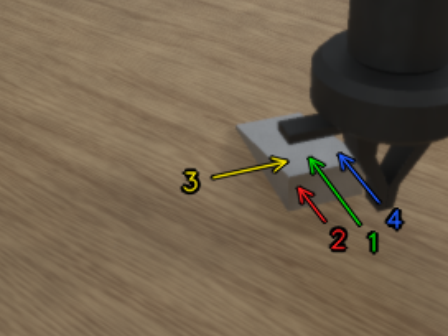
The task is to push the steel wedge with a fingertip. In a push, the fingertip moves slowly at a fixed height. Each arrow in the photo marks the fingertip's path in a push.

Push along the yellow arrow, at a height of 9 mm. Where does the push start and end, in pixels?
From (213, 177) to (286, 161)

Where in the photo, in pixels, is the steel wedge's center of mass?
(302, 158)

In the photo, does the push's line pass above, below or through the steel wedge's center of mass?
Through it

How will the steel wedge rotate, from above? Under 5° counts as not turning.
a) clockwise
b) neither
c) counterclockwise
b
